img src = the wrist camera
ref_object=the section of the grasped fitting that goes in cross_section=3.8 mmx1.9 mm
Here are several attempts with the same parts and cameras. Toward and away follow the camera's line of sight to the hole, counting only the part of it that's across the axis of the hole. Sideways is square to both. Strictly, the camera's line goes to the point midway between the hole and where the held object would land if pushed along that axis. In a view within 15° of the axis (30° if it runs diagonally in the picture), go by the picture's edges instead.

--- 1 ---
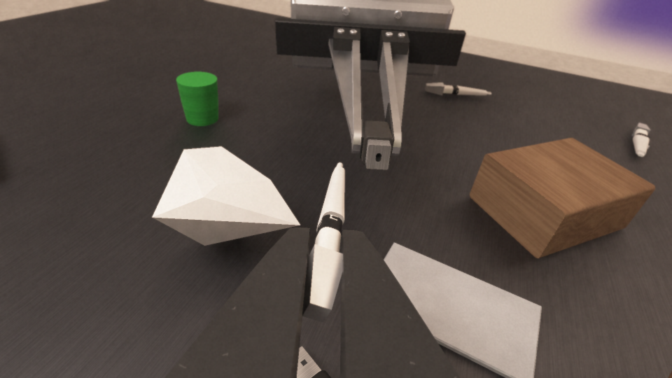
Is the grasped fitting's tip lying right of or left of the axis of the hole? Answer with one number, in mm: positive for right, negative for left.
-15.9

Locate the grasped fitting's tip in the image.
(339, 166)

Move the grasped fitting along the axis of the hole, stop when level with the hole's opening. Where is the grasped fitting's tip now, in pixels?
(339, 139)

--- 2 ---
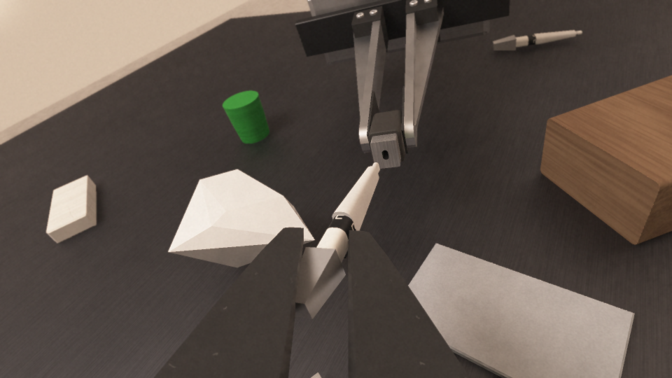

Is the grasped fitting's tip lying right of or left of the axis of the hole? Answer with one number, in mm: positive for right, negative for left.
-2.4

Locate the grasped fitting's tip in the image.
(376, 166)

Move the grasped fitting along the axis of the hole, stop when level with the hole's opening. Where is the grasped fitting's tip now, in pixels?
(379, 153)

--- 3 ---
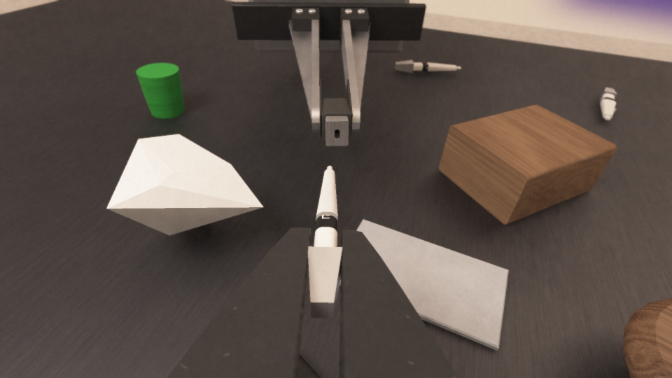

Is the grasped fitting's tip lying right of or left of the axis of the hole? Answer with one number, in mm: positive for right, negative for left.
-4.2

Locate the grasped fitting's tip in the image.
(329, 170)

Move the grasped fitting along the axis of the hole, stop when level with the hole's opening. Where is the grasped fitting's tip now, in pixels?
(327, 137)

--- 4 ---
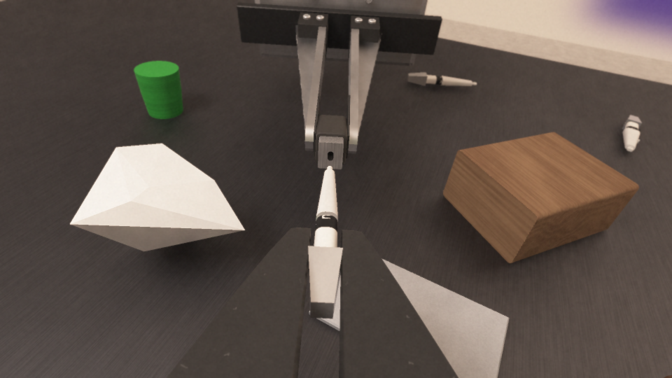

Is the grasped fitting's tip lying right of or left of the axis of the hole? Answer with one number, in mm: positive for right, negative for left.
0.0

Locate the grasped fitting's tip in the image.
(329, 170)

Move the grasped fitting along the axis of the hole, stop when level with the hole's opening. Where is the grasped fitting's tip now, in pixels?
(330, 156)

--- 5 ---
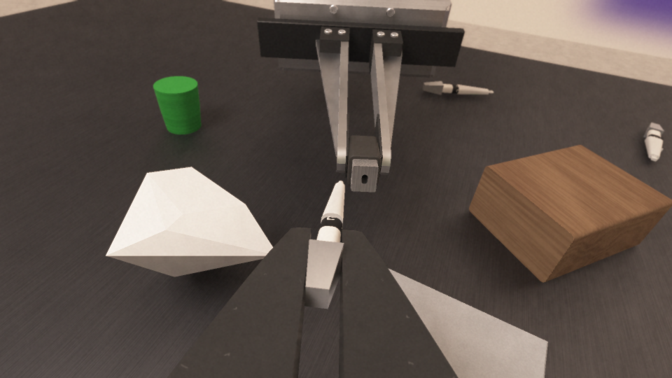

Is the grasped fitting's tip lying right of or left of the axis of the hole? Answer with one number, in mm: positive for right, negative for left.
-9.2

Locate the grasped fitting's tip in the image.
(340, 185)

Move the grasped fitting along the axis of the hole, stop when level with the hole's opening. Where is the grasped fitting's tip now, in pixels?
(340, 179)

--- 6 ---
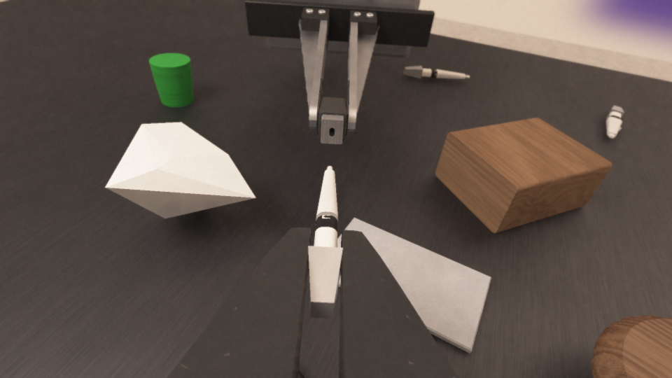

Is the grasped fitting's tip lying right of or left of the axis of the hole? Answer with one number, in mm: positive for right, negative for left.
0.0

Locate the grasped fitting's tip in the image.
(329, 170)

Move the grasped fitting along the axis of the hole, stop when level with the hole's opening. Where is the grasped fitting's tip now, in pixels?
(331, 132)

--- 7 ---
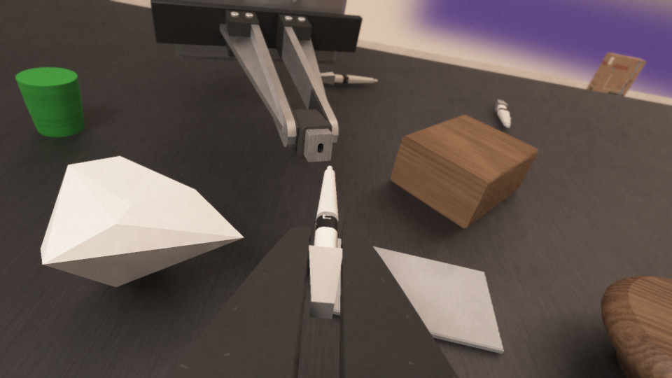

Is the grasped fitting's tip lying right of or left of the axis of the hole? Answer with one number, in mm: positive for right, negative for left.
-1.9

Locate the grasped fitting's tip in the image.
(329, 170)

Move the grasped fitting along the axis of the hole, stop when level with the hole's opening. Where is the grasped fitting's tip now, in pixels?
(319, 155)

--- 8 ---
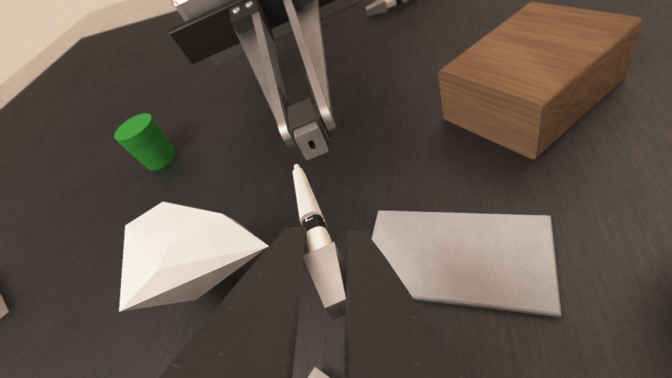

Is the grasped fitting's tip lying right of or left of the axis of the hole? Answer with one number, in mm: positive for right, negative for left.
-7.0

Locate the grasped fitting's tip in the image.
(297, 168)

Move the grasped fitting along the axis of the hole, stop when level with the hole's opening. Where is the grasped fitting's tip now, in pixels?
(294, 151)
